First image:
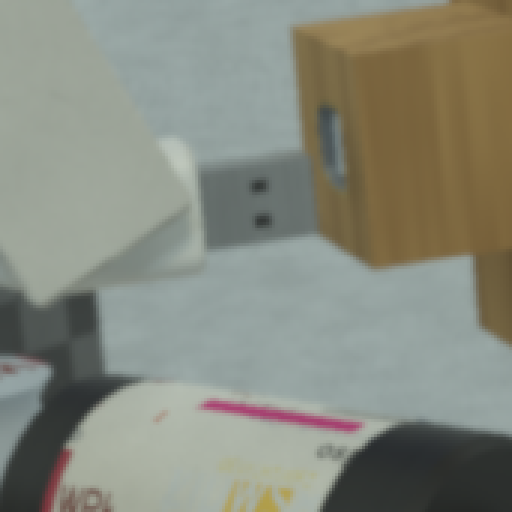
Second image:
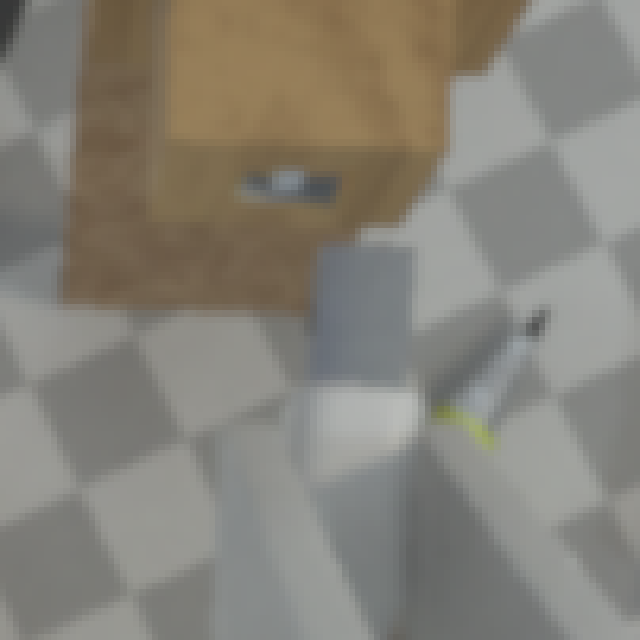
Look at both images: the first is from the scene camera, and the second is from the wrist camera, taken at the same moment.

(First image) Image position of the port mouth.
(331, 145)

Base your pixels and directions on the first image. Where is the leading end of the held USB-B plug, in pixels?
(308, 187)

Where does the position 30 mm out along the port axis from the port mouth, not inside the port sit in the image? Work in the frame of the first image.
(48, 189)

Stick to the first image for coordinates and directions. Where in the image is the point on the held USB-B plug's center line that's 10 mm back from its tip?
(211, 202)

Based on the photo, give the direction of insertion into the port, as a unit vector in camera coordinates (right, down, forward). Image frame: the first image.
[0.97, -0.14, 0.21]

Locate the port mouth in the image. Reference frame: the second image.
(289, 187)

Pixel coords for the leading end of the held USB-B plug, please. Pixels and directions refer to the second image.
(363, 255)

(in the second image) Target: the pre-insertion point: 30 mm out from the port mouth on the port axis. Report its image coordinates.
(283, 558)

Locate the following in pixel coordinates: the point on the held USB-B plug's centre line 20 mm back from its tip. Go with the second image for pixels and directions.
(342, 498)

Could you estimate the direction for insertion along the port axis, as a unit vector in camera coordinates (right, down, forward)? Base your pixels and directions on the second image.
[0.03, -0.99, 0.13]

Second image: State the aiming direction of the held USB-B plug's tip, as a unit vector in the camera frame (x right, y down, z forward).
[0.10, -0.99, 0.12]

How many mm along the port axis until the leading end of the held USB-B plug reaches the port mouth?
4.7 mm

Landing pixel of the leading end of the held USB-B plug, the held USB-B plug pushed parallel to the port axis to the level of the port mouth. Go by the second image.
(363, 199)

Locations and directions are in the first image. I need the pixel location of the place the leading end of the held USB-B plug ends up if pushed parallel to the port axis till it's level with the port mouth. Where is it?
(352, 180)

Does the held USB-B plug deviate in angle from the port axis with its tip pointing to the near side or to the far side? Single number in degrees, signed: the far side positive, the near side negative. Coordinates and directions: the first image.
-4

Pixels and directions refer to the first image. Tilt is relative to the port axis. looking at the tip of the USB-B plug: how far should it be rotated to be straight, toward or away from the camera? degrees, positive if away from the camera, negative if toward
+4°

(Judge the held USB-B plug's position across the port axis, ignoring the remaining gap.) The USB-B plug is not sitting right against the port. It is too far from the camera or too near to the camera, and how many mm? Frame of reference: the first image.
Too near to the camera, by 5.6 mm.

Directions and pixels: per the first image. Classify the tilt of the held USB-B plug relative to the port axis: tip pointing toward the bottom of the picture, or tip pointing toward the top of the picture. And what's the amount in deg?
Down, 1 deg

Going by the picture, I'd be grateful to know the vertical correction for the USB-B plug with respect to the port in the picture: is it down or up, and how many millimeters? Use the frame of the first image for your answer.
Up, 3.9 mm

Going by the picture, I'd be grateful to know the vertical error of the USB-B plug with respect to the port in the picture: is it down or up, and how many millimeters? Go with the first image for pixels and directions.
Down, 3.9 mm

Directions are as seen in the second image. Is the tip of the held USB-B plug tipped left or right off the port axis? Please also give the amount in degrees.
Right, 4 deg
